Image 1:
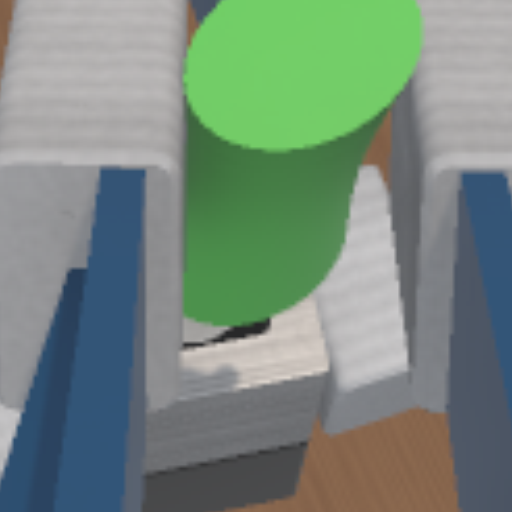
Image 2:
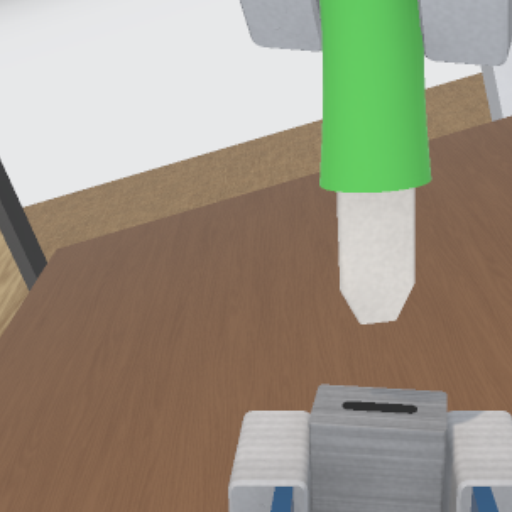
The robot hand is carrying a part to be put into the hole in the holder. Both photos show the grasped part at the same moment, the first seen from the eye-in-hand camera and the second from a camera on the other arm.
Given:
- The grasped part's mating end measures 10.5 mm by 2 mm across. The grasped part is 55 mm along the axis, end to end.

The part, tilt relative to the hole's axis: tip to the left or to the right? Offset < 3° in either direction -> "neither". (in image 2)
neither

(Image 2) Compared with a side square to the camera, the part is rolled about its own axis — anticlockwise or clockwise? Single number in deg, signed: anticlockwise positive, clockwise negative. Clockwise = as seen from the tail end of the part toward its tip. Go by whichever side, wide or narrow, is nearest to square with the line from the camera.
+14

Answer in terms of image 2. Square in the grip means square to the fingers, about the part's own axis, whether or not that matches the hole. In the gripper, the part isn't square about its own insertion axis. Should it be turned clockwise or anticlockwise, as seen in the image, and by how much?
clockwise, 31°

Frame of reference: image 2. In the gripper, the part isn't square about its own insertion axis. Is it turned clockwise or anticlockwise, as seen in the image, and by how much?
anticlockwise, 31°

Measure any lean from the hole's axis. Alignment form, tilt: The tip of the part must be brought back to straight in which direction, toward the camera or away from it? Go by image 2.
The tip must be brought back 3° away from the camera.

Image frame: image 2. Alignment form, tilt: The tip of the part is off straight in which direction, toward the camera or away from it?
The tip is off straight by 3° toward the camera.

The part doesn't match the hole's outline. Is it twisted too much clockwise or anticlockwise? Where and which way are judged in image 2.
anticlockwise

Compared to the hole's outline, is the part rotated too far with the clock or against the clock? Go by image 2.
against

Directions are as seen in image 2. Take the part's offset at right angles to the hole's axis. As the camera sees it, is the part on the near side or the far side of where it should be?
the far side

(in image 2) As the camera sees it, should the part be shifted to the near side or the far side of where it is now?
the near side
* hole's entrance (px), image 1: (208, 331)
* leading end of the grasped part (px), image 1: (229, 321)
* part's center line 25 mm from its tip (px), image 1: (257, 219)
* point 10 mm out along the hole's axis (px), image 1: (212, 292)
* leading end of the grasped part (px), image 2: (378, 321)
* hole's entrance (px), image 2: (379, 407)
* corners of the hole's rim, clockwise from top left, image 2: (343, 400), (417, 405), (416, 414), (341, 409)
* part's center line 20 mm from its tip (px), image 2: (375, 181)
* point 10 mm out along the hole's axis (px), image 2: (380, 345)
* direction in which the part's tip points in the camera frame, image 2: [0.03, 0.94, 0.34]
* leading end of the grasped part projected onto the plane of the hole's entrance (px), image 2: (377, 394)
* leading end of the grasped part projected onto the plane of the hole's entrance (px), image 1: (223, 367)

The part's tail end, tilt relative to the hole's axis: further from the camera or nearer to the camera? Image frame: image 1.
nearer

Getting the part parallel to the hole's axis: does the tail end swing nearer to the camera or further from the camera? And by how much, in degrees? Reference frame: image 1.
2° further
